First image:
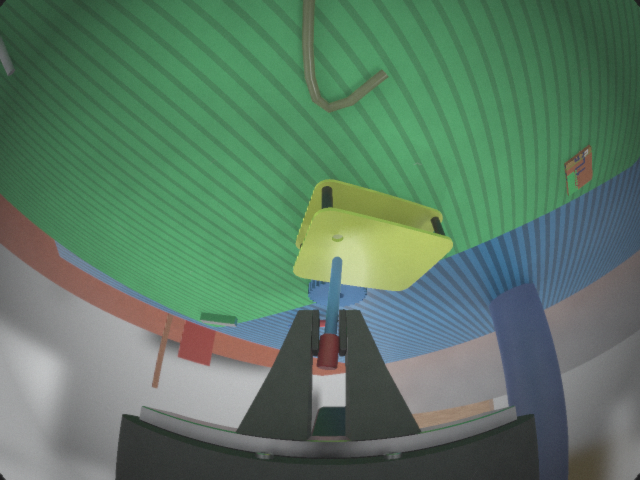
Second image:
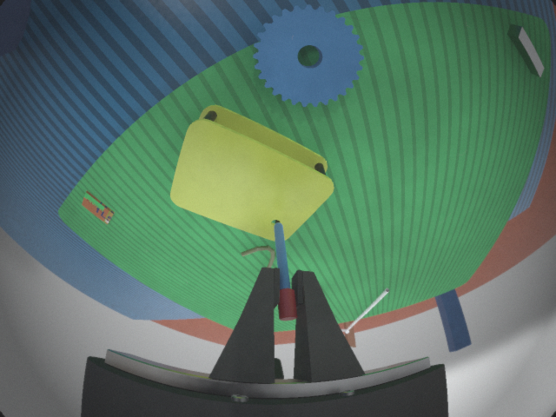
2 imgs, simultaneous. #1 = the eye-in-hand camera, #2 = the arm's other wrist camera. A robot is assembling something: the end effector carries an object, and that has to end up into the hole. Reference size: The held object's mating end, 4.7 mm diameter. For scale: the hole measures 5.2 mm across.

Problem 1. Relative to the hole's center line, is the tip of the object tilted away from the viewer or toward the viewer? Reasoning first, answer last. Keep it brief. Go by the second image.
If it were straight, the object would be seen about 49° from end-on
It's seen about 52° from end-on
Its rear end leans 52 - 49 = 3° away from the viewer, so its tip points toward the viewer
Answer: toward
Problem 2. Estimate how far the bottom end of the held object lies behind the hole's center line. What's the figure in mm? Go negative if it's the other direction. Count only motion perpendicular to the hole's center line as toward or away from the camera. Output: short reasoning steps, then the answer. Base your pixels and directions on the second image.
The second image: tip at (278, 223), hole at (275, 223)
The first image: tip at (337, 257), hole at (337, 238)
Let g be the gap along the axis, d the offset away from the second image's camera, and s the offset to the right in the second image
s ≈ 1.2 mm
In the second image it looks 0.3 mm out along the axis: 0.75 g + 0.66 d = 0.3
In the first image it looks 8.6 mm out along the axis: 0.78 g - 0.62 d + 0.08 s = 8.6
Solving: g = 5.9 mm, d = -6.3 mm
Answer: -6.3
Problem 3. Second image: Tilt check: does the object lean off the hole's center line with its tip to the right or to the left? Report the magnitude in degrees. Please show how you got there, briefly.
Tip at (278, 223)
30 mm back along its center line: (283, 277)
If it were straight, that would be at (277, 276)
The difference has a component of 6.3 px to the right
At about 2.32 px/mm, that's 6.3 / 2.32 = 2.7 mm
Its rear end leans asin(2.7 / 30) = 5° that way, so its tip points to the left
Answer: left, 5°
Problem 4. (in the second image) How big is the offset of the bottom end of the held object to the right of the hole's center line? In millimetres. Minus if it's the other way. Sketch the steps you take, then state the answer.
Tip at (278, 223), hole at (275, 223)
Gap along the axis ≈ 5.9 mm
Pushed straight in, it lands at (278, 215)
Its miss has a component of 2.3 px to the right
Scale that way ≈ 1.84 px/mm
Offset = 2.3 / 1.84 = 1.2 mm
Answer: 1.2
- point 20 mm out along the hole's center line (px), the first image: (339, 277)
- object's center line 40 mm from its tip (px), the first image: (329, 345)
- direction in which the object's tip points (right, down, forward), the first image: [0.11, -0.76, 0.64]
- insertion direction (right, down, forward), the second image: [0.01, -0.71, 0.71]
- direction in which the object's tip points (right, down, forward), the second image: [-0.08, -0.74, 0.67]
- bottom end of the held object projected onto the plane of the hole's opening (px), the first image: (337, 247)
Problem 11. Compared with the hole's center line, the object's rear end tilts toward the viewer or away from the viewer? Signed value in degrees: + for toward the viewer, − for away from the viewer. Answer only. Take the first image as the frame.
2
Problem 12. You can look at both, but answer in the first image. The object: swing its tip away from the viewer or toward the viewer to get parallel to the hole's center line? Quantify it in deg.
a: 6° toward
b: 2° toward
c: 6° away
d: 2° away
b
